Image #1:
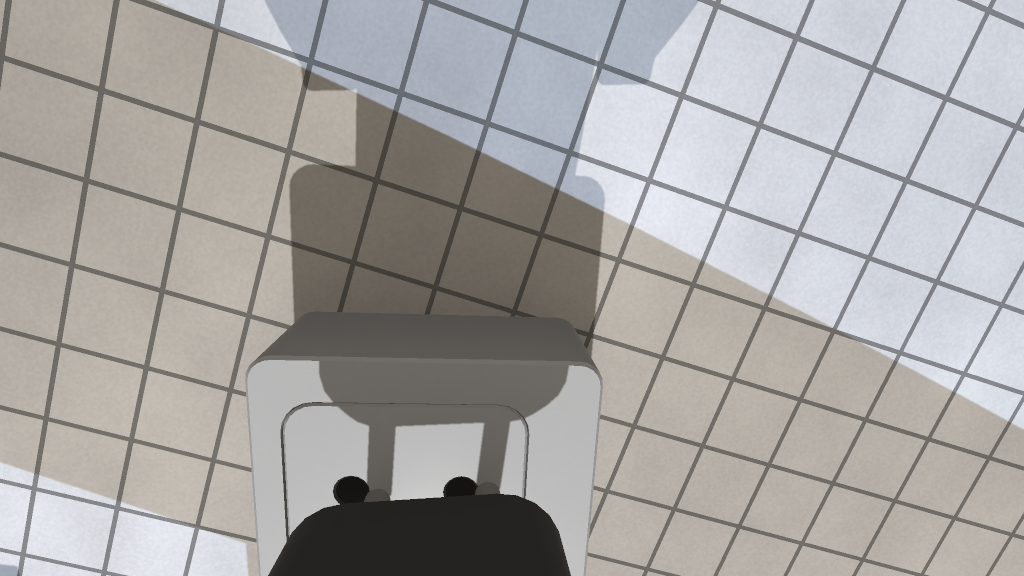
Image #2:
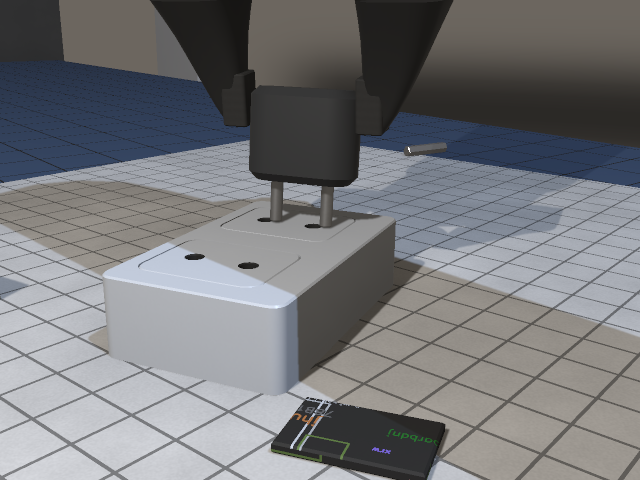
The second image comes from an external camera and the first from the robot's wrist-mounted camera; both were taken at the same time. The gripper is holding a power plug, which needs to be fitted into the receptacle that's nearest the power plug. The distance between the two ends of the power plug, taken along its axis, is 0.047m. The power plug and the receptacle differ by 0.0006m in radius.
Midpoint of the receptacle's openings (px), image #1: [406, 492]
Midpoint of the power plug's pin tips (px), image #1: [433, 495]
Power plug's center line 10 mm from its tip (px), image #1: [428, 528]
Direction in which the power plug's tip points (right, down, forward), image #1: [-0.07, -0.14, 0.99]
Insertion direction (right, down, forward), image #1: [-0.06, -0.23, 0.97]
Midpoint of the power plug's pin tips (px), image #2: [300, 223]
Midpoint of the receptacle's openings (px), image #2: [289, 222]
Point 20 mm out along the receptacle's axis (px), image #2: [289, 168]
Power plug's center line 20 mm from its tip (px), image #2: [303, 167]
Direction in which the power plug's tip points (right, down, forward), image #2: [-0.05, 0.98, 0.21]
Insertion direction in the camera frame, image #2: [-0.01, 0.95, 0.30]
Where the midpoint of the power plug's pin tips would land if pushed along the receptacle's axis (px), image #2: [300, 224]
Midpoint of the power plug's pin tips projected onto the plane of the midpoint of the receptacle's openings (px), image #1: [433, 494]

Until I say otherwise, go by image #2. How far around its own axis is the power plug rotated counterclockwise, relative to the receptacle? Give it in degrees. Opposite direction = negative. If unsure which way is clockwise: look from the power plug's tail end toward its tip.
+4.0

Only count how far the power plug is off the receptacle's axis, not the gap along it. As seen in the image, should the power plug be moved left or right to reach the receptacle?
Left

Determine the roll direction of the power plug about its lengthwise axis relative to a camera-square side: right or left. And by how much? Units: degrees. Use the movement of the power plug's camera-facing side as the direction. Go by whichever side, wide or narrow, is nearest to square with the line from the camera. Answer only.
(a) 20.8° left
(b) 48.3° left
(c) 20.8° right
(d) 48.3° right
a

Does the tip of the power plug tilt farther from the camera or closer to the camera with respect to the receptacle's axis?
Closer

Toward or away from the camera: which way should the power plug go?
Away from the camera

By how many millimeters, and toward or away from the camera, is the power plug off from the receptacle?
2.4 mm toward the camera.

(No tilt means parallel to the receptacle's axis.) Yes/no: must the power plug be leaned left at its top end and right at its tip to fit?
yes

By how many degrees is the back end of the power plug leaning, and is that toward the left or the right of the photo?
2.5°, toward the right.

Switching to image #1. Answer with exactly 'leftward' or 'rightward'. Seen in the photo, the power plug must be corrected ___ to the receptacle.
leftward
